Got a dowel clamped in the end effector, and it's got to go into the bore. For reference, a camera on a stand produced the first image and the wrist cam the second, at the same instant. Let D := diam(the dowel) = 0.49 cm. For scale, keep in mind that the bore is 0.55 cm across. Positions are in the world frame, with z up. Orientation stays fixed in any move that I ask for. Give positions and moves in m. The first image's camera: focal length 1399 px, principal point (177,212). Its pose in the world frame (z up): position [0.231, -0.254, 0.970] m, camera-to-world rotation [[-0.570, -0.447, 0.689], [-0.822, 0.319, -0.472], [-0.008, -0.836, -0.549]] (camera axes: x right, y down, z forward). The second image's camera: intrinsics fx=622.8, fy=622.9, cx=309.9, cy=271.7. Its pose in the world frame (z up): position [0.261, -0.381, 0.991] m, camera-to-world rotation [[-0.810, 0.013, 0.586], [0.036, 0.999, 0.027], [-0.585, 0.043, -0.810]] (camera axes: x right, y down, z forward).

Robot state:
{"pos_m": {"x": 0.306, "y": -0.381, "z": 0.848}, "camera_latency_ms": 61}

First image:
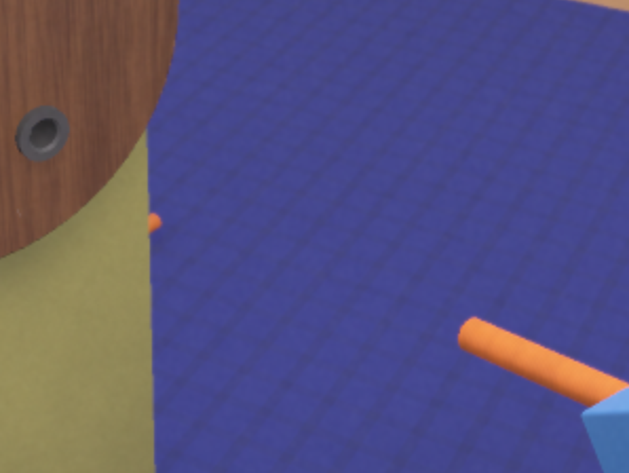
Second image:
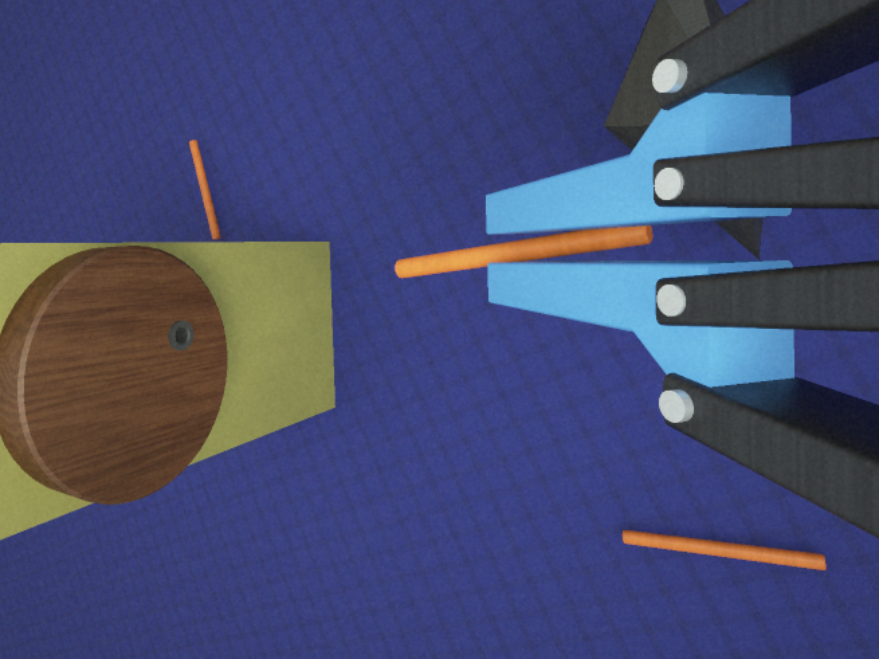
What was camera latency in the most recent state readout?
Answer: 61 ms
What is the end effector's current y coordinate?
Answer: -0.381 m
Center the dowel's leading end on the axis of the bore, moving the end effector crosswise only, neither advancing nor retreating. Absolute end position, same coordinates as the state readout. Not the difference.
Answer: {"x": 0.306, "y": -0.360, "z": 0.849}
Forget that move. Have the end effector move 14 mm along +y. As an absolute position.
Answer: {"x": 0.306, "y": -0.367, "z": 0.848}
